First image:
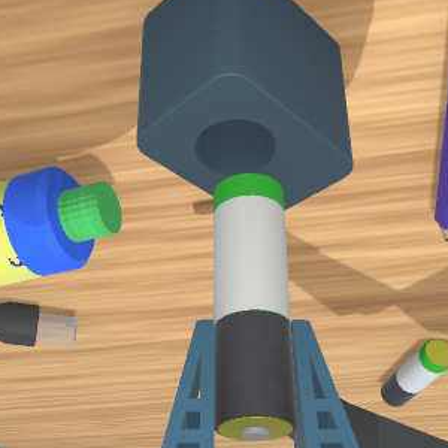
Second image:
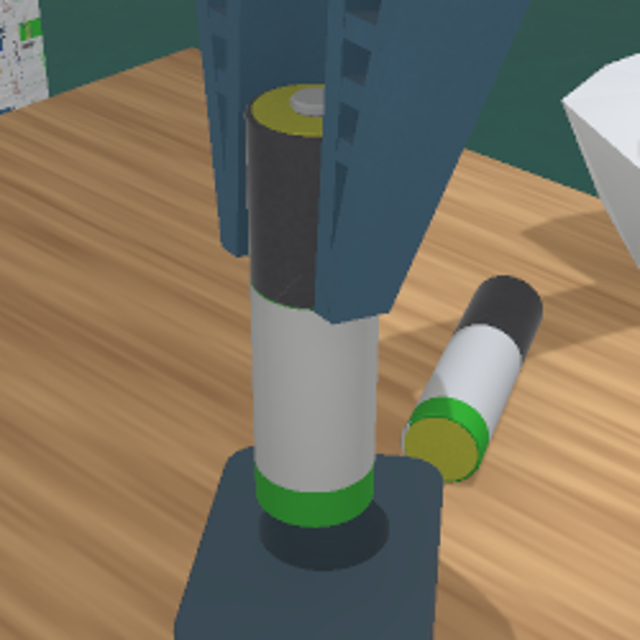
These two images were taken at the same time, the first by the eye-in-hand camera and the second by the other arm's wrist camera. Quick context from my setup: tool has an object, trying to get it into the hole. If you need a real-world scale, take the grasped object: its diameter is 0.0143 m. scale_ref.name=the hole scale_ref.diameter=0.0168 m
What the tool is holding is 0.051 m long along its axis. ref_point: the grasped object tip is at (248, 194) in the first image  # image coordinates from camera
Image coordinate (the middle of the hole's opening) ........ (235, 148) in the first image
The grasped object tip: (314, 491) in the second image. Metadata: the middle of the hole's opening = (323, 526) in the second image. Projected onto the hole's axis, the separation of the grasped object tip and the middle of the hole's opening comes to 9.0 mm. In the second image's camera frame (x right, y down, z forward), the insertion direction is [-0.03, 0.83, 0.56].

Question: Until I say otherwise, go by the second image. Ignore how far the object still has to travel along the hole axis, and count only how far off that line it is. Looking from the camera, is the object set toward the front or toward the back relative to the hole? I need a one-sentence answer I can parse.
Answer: It is set toward the front.
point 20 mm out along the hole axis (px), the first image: (237, 230)
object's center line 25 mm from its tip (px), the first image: (251, 302)
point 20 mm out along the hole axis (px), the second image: (324, 398)
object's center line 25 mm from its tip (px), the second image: (315, 317)
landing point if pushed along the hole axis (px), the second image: (314, 547)
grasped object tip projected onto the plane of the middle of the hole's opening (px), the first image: (247, 159)
